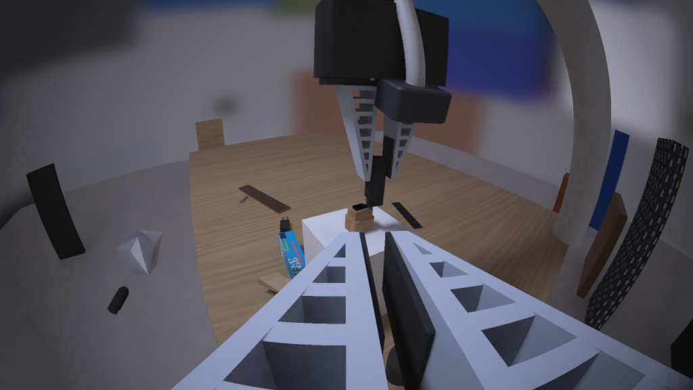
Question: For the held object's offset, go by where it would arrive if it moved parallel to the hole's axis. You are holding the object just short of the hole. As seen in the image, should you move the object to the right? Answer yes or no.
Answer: No

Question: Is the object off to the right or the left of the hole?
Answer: It's off to the right.
